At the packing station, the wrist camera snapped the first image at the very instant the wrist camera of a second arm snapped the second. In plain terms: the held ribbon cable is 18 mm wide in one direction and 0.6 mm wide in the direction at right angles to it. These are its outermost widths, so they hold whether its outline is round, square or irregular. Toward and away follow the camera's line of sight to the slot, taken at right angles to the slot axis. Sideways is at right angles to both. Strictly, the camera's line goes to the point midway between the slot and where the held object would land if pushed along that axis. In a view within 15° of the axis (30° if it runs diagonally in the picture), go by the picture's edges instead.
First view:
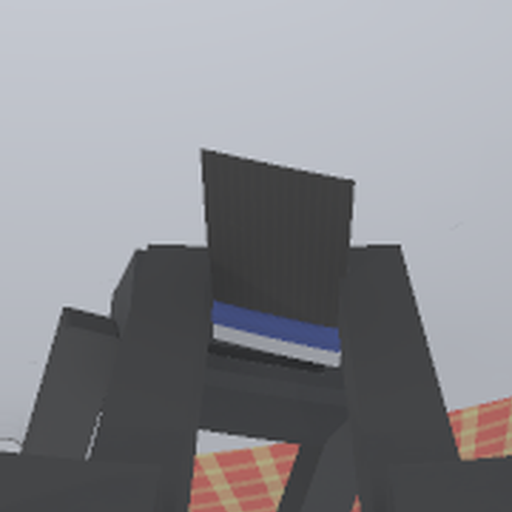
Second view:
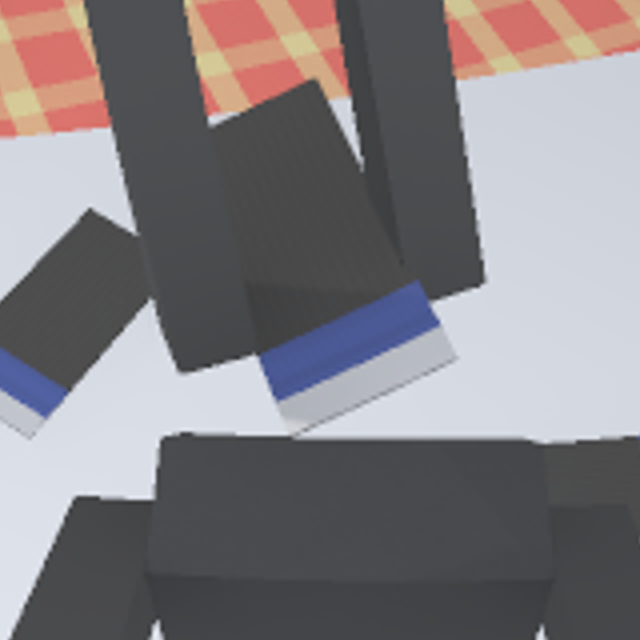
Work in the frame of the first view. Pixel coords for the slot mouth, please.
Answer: [262, 356]
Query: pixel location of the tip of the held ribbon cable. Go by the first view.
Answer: [276, 351]
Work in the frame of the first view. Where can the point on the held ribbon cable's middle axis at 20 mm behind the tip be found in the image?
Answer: [276, 272]
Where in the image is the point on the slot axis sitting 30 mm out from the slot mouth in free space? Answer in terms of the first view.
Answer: [345, 241]
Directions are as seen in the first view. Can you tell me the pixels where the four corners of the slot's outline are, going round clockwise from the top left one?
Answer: [198, 339], [324, 361], [324, 372], [198, 350]
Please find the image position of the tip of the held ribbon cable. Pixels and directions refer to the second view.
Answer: [373, 398]
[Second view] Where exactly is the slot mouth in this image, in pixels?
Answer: [373, 458]
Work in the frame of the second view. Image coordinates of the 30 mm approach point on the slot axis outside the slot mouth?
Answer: [374, 221]
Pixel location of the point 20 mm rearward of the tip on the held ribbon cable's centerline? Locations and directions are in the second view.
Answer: [305, 247]
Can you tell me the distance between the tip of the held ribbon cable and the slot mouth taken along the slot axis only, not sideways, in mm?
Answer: 5.5
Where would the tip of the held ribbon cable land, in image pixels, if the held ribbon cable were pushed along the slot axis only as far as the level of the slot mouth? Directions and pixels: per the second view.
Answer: [373, 446]
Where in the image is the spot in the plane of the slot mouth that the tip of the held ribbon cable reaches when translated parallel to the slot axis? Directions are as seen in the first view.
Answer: [262, 369]
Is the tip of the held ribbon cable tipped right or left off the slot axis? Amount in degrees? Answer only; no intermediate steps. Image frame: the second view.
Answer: 21° right
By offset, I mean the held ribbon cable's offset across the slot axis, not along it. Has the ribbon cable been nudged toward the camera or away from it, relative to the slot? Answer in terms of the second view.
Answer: Toward it
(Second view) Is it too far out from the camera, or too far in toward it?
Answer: Too far in toward the camera, 2.4 mm.
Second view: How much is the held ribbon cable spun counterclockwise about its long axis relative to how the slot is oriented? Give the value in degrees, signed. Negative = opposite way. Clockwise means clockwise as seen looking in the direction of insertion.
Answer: -18
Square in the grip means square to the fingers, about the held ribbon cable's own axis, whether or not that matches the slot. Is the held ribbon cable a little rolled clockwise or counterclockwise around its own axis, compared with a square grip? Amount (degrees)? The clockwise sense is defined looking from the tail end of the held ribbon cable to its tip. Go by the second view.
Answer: 16° clockwise
